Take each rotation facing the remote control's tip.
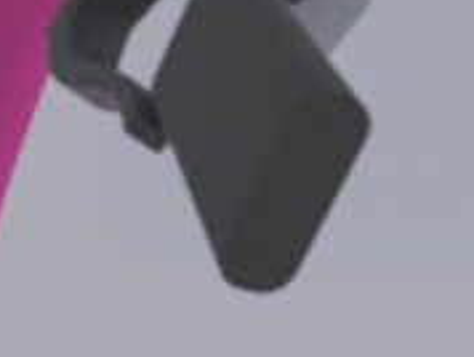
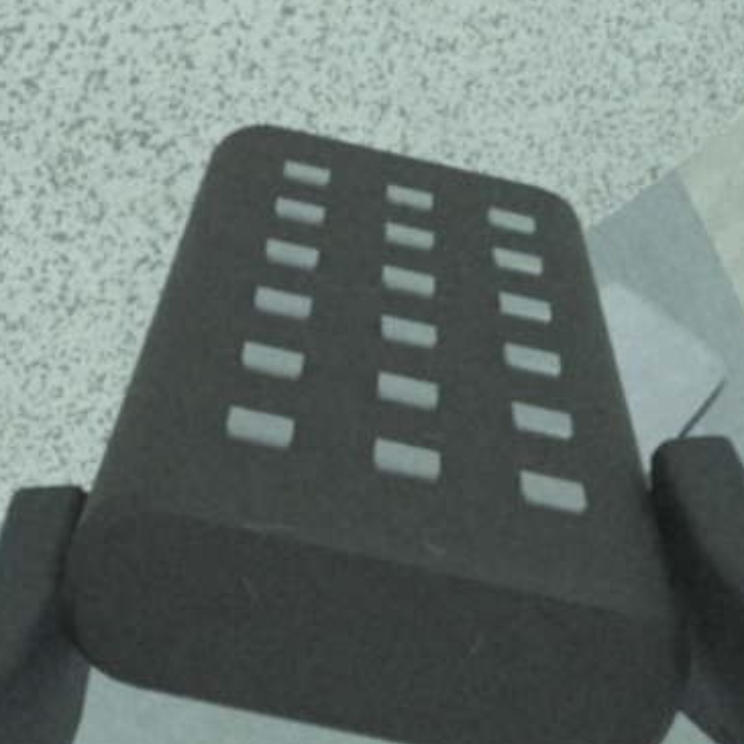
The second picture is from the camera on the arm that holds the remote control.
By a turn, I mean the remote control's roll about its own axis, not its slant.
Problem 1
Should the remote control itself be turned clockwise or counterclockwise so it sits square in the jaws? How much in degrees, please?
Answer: Clockwise, 17 deg
